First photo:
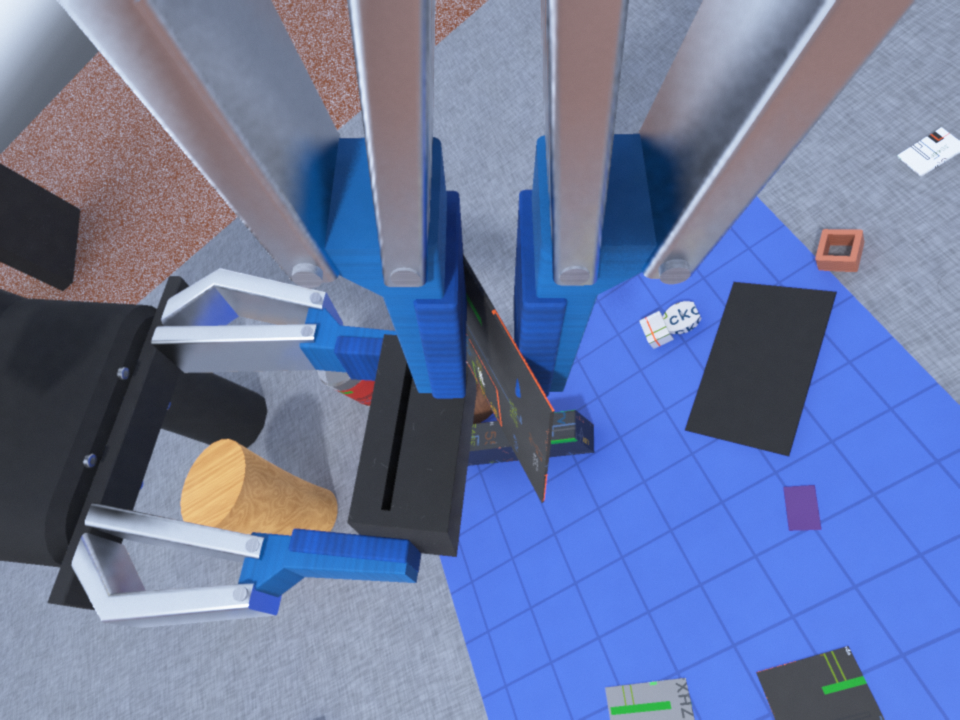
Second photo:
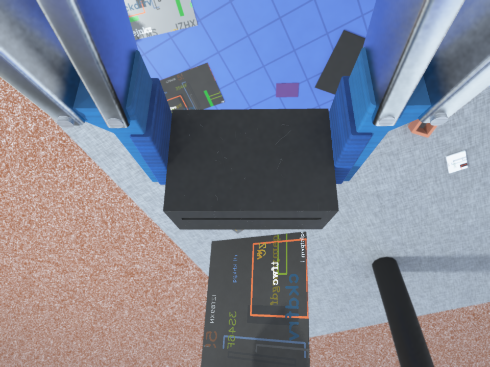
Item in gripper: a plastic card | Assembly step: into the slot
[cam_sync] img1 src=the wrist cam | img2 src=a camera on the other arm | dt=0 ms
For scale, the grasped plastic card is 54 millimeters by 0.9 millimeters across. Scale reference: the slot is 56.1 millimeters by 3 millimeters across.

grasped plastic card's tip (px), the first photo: (502, 427)
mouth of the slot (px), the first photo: (400, 424)
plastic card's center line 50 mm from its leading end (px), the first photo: (495, 367)
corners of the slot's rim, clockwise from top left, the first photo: (409, 346), (417, 347), (390, 510), (380, 509)
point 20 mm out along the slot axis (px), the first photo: (390, 400)
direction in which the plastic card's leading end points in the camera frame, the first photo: [0.07, 0.40, 0.91]
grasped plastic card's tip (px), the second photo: (255, 236)
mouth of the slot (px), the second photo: (251, 218)
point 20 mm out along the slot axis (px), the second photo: (251, 270)
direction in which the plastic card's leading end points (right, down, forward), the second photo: [0.05, -0.92, 0.39]
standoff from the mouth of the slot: 0.7 mm
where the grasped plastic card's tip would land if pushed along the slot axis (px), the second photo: (255, 235)
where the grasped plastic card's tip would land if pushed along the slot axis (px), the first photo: (502, 428)
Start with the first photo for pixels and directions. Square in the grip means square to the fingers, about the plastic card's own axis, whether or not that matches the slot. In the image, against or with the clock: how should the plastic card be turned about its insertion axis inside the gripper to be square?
with the clock
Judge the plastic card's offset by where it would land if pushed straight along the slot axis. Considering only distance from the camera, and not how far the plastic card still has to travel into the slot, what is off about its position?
It is too close to the camera
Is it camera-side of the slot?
Yes.
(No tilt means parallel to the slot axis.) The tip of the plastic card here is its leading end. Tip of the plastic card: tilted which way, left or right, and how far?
3° to the right
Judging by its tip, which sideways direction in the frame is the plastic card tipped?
Right
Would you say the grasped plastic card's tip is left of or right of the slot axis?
right
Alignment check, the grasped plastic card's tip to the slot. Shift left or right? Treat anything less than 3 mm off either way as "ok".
left
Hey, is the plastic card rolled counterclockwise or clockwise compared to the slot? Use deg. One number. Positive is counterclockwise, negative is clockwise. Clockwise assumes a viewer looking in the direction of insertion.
33
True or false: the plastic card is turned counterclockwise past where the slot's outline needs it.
True
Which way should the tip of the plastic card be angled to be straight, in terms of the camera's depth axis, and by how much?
Toward the camera, 2°
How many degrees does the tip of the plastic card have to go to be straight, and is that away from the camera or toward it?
2°, toward the camera
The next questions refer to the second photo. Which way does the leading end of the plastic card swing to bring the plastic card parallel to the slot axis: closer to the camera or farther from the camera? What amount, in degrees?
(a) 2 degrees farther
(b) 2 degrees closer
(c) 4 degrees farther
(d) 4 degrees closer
b
